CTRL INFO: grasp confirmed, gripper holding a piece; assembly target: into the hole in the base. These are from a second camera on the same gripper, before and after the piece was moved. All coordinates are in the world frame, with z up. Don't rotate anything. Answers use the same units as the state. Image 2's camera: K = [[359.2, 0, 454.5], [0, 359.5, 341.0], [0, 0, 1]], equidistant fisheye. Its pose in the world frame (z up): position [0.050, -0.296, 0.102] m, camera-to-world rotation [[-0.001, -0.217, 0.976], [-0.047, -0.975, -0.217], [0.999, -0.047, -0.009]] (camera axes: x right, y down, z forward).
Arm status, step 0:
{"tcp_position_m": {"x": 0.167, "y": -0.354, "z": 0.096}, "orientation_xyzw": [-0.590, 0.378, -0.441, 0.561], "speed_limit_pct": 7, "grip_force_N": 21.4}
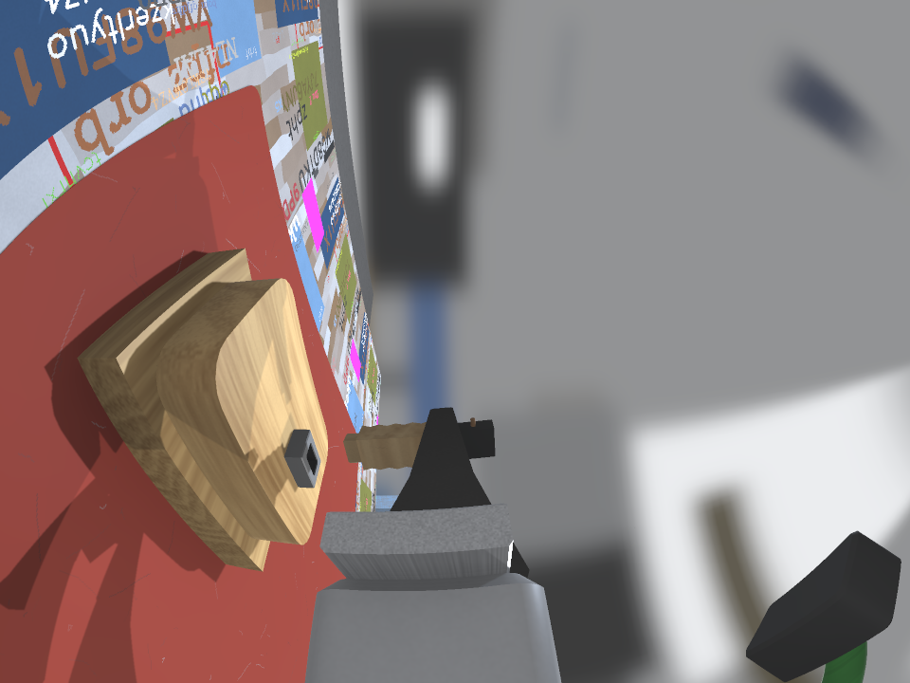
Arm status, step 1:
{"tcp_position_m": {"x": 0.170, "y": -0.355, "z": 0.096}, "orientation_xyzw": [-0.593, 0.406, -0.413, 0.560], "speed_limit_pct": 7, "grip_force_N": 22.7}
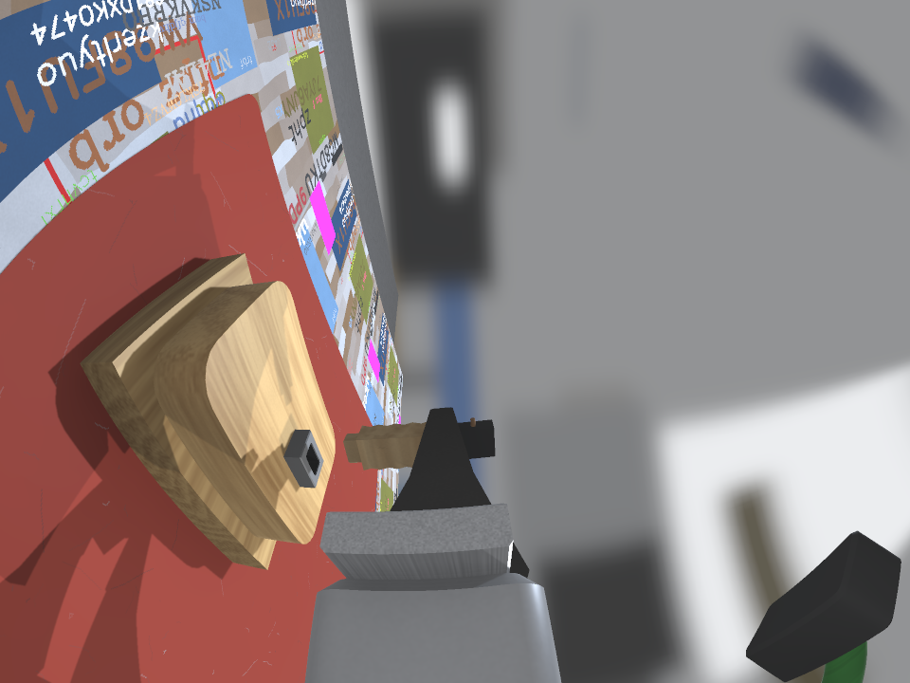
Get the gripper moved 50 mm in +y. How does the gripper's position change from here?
{"x": 0.000, "y": 0.050, "z": 0.000}
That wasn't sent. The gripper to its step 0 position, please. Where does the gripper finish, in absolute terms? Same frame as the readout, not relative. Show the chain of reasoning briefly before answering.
Now at {"x": 0.170, "y": -0.355, "z": 0.096}
Move by {"x": -0.003, "y": 0.001, "z": 0.000}
x: 0.170 - 0.003 = 0.167
y: -0.355 + 0.001 = -0.354
z: 0.096 + 0.000 = 0.096
So: {"x": 0.167, "y": -0.354, "z": 0.096}
